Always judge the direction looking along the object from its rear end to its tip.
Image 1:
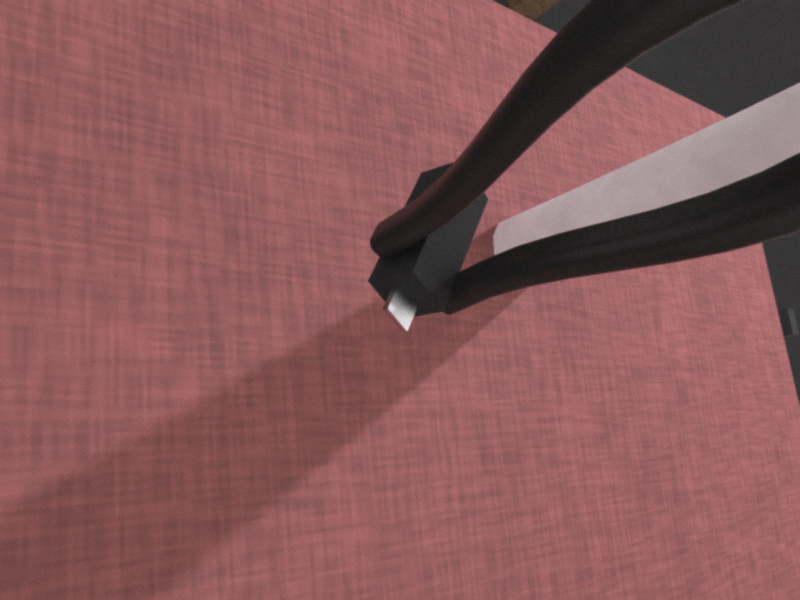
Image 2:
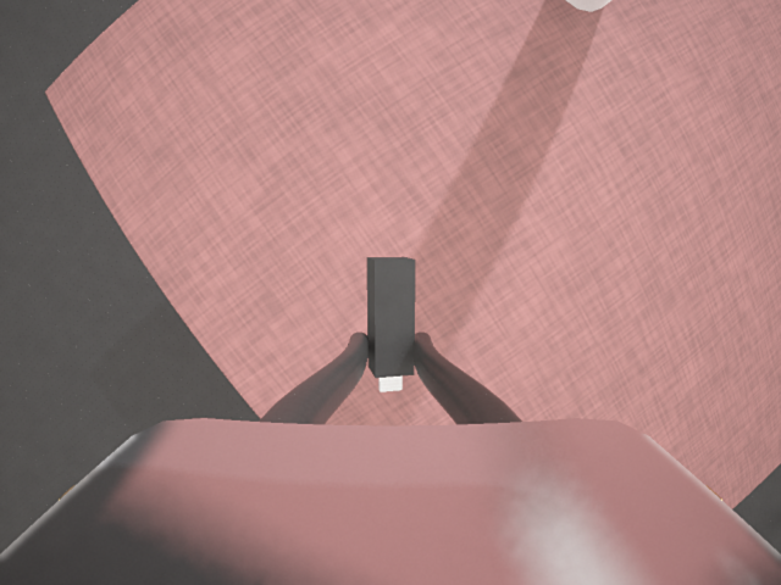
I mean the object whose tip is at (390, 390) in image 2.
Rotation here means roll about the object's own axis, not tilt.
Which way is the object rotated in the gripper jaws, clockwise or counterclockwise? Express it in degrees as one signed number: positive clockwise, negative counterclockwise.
-14
